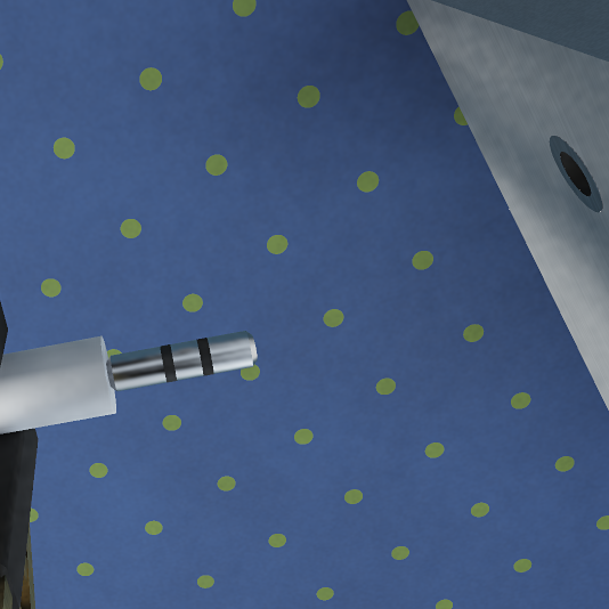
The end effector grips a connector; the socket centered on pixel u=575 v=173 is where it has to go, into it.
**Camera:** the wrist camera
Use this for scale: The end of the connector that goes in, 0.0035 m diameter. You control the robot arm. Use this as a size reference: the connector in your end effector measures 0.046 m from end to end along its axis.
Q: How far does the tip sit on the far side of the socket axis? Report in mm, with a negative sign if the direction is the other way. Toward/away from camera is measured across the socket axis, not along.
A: 9.9
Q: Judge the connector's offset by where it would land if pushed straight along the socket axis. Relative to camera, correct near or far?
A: Near
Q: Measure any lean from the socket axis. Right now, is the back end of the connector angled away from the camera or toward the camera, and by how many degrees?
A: Toward the camera, 12 degrees
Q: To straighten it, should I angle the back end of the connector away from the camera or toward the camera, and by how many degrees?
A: Away from the camera, 12 degrees
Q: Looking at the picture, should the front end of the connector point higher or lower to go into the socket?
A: higher
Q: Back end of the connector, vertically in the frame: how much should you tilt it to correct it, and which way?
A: 18°, down
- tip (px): (254, 347)
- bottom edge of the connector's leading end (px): (257, 360)
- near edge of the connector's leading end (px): (255, 348)
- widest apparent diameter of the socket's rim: 52 px
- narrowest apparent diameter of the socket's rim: 14 px
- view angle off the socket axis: 76°
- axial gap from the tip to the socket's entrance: 28.4 mm
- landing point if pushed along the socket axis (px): (547, 187)
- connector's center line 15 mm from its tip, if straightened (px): (120, 421)
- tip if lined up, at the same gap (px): (242, 356)
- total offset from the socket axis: 9.9 mm
